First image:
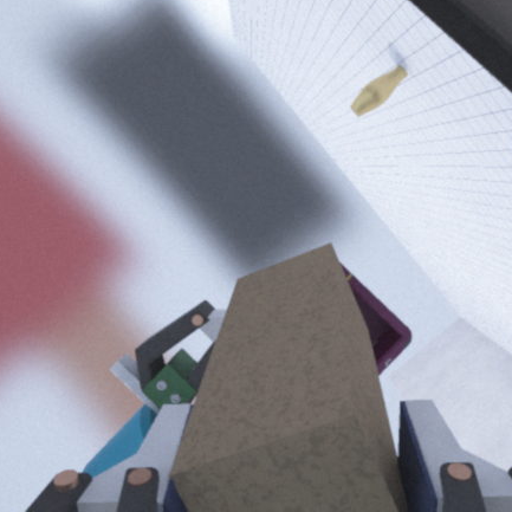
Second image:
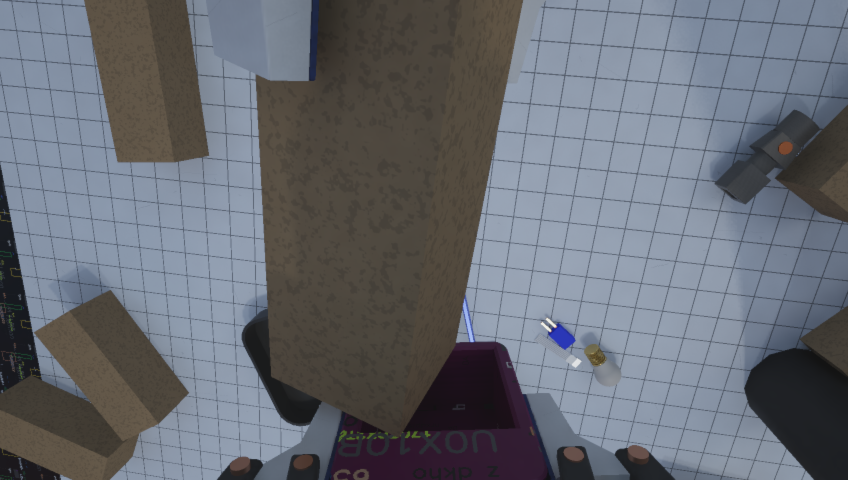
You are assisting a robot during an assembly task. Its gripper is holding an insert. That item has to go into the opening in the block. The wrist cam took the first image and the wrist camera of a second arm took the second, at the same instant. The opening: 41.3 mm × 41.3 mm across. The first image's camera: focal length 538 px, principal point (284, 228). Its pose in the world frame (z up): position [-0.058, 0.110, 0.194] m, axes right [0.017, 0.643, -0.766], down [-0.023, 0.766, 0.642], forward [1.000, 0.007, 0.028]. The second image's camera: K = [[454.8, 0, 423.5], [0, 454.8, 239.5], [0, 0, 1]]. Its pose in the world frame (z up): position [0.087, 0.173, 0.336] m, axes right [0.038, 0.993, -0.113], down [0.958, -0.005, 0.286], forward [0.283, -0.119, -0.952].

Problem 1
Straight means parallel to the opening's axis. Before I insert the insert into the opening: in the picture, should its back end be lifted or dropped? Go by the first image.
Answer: Lifted
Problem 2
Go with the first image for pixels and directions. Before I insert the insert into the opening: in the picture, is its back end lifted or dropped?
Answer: Dropped
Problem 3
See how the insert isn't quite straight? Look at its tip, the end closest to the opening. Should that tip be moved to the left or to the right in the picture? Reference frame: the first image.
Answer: Left
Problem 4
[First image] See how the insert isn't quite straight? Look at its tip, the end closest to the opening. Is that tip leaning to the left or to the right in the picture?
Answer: Right
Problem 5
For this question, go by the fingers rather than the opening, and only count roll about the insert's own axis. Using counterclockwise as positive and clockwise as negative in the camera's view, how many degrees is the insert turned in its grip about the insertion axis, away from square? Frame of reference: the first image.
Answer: +22°
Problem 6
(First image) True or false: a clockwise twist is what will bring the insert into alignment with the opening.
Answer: False
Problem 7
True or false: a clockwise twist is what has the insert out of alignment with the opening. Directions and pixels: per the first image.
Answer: True
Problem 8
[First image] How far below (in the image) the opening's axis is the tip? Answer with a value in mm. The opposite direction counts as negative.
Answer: -15.4
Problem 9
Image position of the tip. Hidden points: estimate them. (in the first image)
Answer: (303, 304)
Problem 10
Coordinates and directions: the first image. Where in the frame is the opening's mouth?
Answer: (333, 338)
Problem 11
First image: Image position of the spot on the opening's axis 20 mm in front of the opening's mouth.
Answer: (337, 349)
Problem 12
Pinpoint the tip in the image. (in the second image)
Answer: (370, 360)
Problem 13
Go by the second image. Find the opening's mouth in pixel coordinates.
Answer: (436, 382)
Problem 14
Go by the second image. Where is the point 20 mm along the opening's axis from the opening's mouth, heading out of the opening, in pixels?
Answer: (433, 323)
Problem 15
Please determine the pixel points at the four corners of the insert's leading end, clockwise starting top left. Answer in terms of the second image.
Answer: (271, 376), (349, 304), (455, 345), (398, 438)
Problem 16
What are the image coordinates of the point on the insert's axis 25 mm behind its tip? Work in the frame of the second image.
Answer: (375, 293)
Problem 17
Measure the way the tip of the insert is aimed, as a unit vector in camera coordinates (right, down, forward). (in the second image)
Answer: [-0.12, 0.88, 0.47]
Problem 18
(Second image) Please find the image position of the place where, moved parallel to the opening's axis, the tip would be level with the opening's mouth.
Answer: (371, 380)
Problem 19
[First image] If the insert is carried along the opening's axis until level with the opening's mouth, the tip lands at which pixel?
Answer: (302, 301)
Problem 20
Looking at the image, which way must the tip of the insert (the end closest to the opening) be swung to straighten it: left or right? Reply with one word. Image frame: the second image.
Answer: right
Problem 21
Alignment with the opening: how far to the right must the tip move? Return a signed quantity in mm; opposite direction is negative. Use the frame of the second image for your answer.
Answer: 19.8
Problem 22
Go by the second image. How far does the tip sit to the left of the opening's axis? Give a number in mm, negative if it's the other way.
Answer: 19.8
